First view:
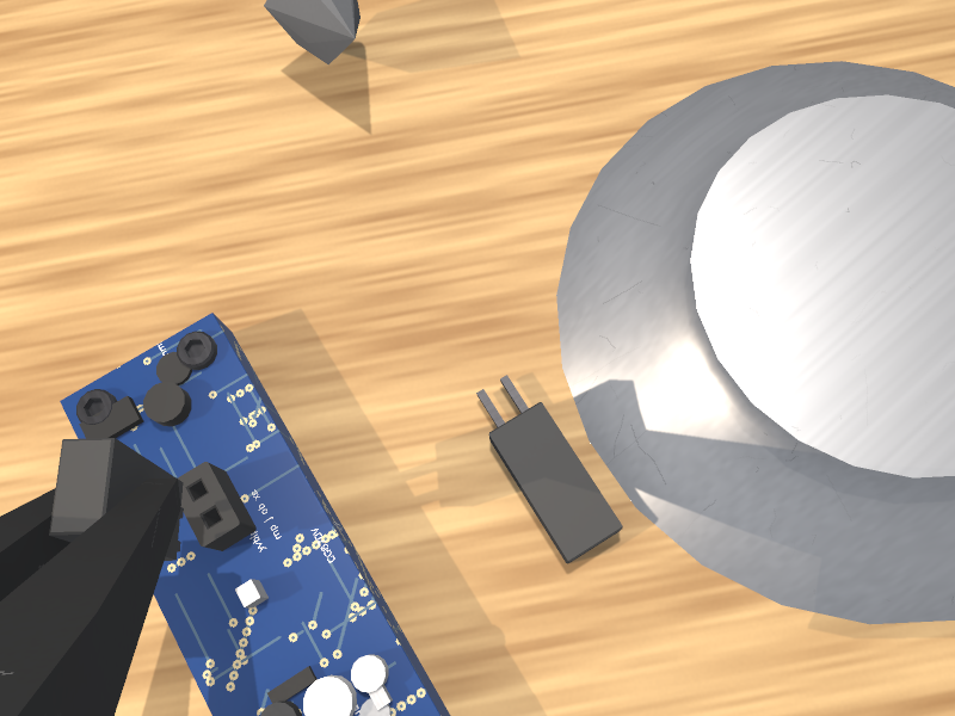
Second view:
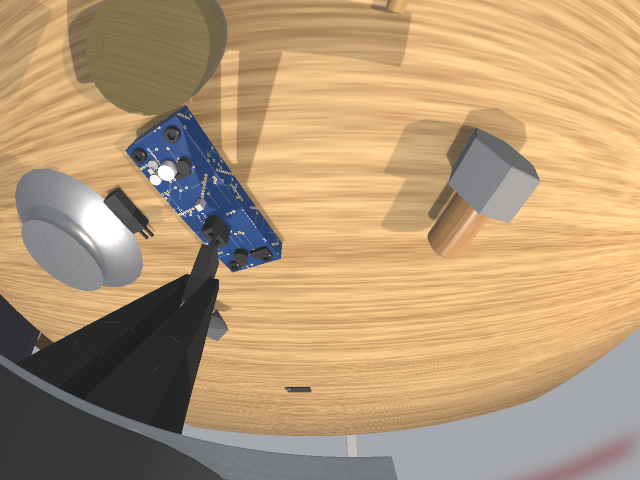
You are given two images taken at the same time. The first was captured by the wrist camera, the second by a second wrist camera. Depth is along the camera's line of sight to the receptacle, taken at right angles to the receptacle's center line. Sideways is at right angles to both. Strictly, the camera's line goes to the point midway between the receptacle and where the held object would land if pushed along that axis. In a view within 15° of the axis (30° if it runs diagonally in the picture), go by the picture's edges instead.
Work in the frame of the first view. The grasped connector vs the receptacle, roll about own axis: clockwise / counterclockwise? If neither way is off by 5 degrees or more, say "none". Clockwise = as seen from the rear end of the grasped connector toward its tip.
clockwise
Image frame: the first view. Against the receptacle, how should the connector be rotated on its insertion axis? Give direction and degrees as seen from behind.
Anticlockwise 30°
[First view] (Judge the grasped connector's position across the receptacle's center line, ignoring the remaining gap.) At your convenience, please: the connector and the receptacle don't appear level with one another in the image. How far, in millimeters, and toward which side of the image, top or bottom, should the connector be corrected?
Toward the top, 5.1 mm
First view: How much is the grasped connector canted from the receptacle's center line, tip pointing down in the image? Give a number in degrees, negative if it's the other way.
4
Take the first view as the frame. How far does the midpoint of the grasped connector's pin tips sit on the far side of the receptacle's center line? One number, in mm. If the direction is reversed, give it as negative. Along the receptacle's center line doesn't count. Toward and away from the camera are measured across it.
0.9
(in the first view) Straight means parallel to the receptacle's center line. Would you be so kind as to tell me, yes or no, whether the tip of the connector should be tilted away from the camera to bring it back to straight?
No
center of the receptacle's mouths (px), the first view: [204, 503]
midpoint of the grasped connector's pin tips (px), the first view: [176, 530]
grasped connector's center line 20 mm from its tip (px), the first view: [128, 507]
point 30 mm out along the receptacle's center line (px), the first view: [119, 472]
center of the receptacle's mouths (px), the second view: [214, 238]
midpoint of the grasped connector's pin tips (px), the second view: [216, 238]
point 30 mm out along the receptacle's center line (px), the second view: [197, 294]
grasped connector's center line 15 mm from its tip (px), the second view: [206, 266]
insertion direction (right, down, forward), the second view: [-0.02, -0.71, 0.70]
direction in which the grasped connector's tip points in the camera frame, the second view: [0.05, -0.73, 0.68]
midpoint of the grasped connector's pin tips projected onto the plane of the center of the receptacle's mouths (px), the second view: [218, 232]
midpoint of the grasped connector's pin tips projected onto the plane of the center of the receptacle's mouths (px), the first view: [187, 532]
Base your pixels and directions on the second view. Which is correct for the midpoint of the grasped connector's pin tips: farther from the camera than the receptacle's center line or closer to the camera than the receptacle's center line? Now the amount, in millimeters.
5.0 mm closer
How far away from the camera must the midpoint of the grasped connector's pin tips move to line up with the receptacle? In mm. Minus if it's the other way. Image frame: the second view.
5.0
